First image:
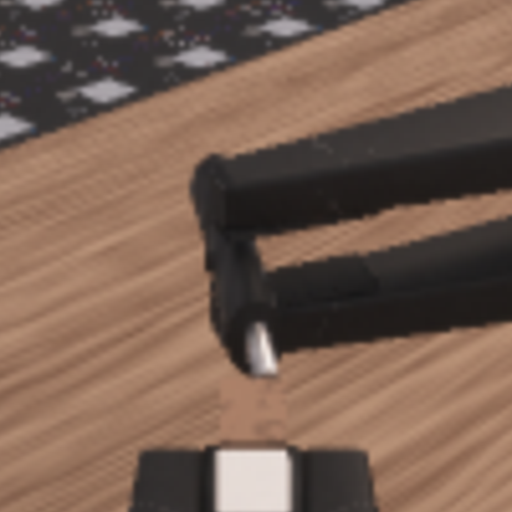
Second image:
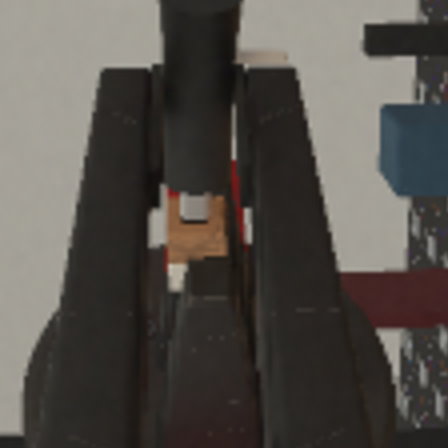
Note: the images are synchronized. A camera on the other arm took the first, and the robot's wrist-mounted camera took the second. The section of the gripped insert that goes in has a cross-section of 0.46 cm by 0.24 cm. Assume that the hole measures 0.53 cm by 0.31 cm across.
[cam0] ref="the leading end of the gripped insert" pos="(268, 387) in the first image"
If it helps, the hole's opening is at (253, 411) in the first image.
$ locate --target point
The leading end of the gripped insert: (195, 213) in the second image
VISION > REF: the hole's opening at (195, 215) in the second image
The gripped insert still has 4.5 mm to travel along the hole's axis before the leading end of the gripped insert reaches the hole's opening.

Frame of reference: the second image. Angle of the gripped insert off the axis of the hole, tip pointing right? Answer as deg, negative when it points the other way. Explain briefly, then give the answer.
Tip at (195, 213)
30 mm back along its center line: (198, 90)
If it were straight, that would be at (192, 116)
The difference has a component of 6.6 px right
At about 7.62 px/mm, that's 6.6 / 7.62 = 0.9 mm
Its rear end leans asin(0.9 / 30) = 2° that way, so its tip points left
=> -2

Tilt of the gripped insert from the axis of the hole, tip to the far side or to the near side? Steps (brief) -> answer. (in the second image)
Tip at (195, 213)
30 mm back along its center line: (198, 90)
If it were straight, that would be at (192, 116)
The difference has a component of 27.1 px to the far side
At about 6.47 px/mm, that's 27.1 / 6.47 = 4.2 mm
Its rear end leans asin(4.2 / 30) = 8° that way, so its tip points to the near side
=> Near side
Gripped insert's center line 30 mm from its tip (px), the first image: (233, 255)
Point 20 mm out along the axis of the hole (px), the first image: (253, 311)
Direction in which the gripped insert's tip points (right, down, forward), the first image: [0.14, 0.31, -0.94]
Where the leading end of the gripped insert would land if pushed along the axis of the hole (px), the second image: (195, 225)
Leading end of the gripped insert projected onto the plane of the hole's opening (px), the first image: (269, 411)

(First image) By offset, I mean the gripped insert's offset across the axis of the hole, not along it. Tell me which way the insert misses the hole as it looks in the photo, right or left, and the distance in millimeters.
Right, 1.7 millimeters

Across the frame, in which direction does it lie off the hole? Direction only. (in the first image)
right
